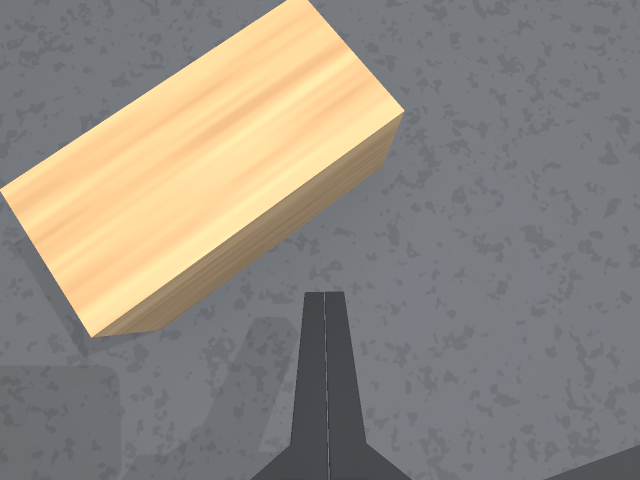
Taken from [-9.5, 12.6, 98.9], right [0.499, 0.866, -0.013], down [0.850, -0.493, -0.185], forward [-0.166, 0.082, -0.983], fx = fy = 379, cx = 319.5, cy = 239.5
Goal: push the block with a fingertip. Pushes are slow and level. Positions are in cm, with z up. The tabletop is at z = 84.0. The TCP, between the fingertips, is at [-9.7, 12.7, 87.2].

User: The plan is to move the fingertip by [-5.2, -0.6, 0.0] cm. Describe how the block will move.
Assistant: It slides along with almost no turn.

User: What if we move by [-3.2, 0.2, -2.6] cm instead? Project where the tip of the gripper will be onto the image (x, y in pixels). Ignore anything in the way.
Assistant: [287, 231]

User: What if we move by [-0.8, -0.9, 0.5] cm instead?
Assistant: [282, 296]
